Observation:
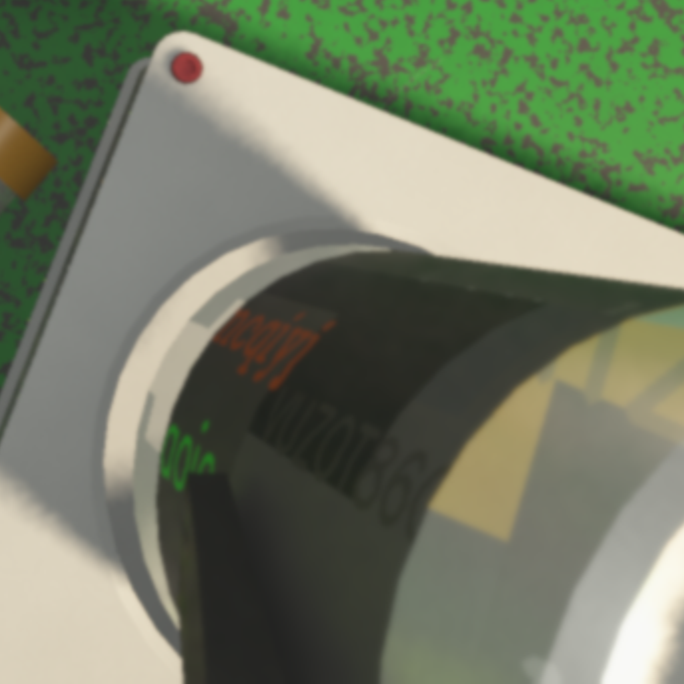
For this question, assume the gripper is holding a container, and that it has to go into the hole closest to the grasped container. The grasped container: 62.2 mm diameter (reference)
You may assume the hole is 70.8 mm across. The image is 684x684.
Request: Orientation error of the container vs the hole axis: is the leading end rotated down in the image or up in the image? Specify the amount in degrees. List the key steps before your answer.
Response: Leading end at [352, 477]
50 mm back along its center line: [541, 592]
If it were straight, that would be at [487, 596]
The difference has a component of 2.9 px up in the image
At about 11.0 px/mm, that's 2.9 / 11.0 = 0.3 mm
Its rear end leans asin(0.3 / 50) = 0° that way
Final answer: 0 degrees
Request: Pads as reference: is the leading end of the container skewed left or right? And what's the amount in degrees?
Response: 6 degrees left
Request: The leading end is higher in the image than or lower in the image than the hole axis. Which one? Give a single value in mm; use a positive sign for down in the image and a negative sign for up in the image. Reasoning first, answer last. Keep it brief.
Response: Leading end at [352, 477], hole at [344, 475]
Gap along the axis ≈ 14.0 mm
Pushed straight in, it lands at [327, 454]
Its miss has a component of 20.3 px up in the image
Scale that way ≈ 7.21 px/mm
Offset = 20.3 / 7.21 = 2.8 mm
Final answer: -2.8
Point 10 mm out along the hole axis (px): [362, 491]
